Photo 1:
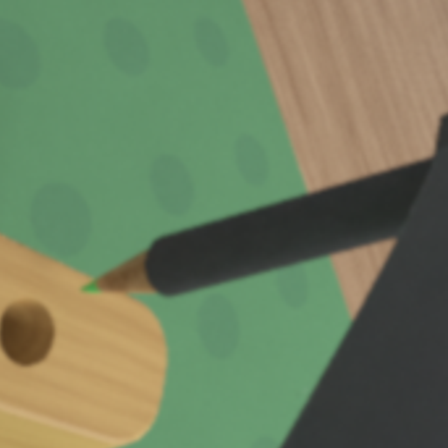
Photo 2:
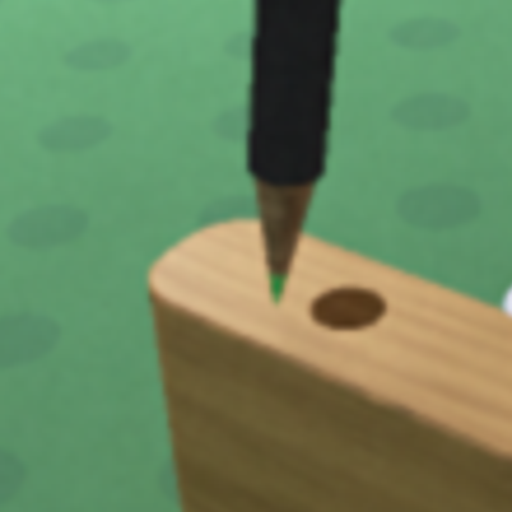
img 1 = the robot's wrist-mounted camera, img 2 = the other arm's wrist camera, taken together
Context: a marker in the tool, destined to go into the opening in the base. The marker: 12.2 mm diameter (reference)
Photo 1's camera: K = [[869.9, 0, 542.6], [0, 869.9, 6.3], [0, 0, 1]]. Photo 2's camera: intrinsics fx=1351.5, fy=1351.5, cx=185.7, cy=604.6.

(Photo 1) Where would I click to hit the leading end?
(82, 289)

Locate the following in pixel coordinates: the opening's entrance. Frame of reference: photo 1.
(27, 331)

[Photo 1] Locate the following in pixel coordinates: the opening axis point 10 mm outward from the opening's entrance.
(69, 316)

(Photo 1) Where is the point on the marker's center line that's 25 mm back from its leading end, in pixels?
(175, 263)

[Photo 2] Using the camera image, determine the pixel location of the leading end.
(276, 302)

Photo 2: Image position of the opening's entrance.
(347, 308)

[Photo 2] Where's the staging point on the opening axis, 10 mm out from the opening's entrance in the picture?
(346, 256)

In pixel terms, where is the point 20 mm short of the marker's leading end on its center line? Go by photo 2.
(284, 188)

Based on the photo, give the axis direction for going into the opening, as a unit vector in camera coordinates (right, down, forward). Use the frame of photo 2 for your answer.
[0.11, 0.69, 0.72]

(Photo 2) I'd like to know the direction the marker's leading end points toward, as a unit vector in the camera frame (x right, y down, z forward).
[-0.02, 0.72, 0.69]

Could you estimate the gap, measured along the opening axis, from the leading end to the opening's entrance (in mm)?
4.1

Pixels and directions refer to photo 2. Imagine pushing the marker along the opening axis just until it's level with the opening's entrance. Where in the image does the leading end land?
(277, 323)

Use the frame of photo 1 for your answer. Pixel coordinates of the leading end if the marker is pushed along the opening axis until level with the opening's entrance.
(66, 295)

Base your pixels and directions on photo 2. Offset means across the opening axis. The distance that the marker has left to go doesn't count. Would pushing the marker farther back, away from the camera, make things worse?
No

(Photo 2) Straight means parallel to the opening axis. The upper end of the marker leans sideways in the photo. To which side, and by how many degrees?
Right, 7.0°
